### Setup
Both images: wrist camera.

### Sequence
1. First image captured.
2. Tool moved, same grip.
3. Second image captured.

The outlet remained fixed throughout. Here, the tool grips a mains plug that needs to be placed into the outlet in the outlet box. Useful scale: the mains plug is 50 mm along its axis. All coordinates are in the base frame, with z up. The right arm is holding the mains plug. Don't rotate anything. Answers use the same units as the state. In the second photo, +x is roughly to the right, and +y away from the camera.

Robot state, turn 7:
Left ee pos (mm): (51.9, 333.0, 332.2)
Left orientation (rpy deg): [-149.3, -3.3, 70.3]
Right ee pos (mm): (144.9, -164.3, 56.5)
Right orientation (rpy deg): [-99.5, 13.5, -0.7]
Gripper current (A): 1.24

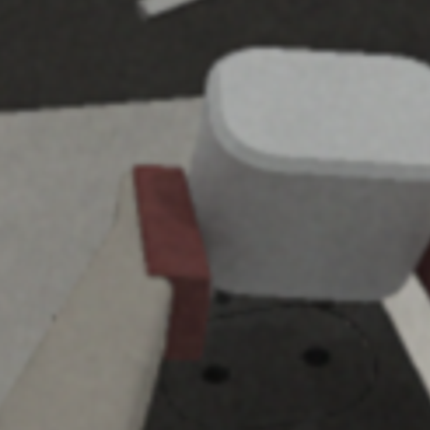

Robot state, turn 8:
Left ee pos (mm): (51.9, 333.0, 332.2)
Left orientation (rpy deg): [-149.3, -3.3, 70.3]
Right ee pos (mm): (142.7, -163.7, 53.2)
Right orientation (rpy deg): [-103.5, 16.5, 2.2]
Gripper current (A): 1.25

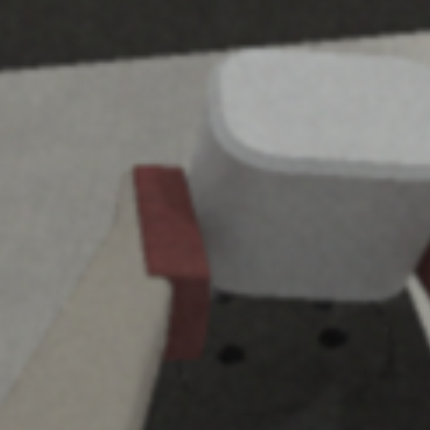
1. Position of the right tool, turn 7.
(144.9, -164.3, 56.5)
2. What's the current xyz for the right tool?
(142.7, -163.7, 53.2)
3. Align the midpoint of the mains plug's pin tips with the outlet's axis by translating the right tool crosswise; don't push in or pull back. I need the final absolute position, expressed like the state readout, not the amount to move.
(143.2, -167.4, 53.2)
